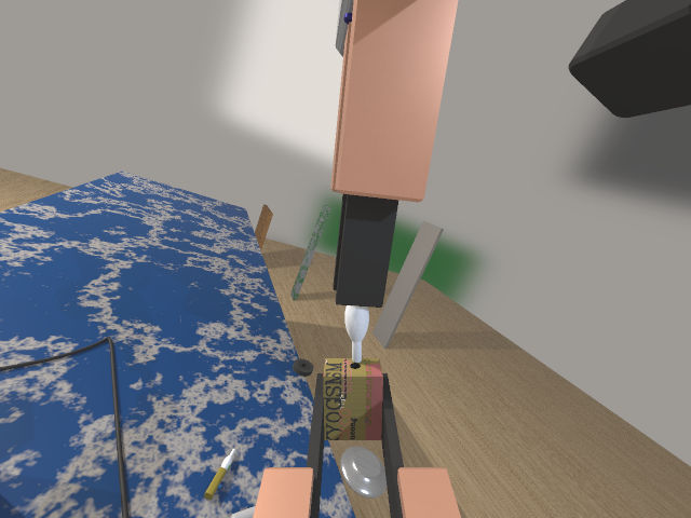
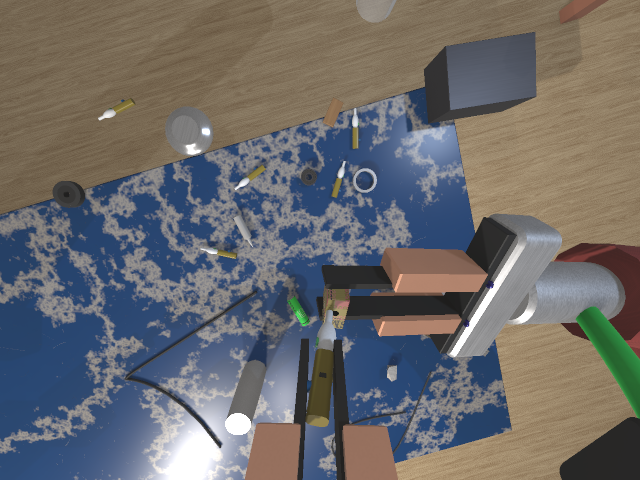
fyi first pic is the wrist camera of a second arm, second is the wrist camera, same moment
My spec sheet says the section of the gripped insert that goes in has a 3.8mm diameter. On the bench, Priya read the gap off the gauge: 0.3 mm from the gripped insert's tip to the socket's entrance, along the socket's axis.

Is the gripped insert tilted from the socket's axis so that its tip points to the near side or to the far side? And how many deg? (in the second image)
0°
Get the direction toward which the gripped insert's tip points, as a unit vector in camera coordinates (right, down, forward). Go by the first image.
[0.01, 0.99, 0.14]
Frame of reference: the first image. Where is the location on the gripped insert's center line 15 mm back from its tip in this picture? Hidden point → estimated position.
[356, 323]
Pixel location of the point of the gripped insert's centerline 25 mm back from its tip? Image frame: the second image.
[324, 352]
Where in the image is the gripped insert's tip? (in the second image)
[329, 312]
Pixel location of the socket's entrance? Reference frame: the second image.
[335, 313]
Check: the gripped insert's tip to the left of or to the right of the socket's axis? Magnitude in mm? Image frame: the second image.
3 mm left
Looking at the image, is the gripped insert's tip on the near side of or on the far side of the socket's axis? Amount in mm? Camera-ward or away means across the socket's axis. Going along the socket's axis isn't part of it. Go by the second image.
1 mm to the near side
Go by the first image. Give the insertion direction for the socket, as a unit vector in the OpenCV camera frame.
[0.00, 0.97, 0.22]
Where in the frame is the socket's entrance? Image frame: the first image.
[355, 365]
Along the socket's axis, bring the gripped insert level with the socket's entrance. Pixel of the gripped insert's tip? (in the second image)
[329, 311]
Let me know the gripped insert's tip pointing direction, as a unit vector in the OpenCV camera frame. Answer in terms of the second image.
[0.12, -0.51, 0.85]
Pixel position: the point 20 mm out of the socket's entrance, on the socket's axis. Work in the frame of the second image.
[335, 344]
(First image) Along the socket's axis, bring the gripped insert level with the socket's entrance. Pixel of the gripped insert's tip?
[357, 361]
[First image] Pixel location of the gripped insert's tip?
[357, 360]
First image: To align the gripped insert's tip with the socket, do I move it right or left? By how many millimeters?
1 mm left
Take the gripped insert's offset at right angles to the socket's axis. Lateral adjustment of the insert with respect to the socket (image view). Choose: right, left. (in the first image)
Left
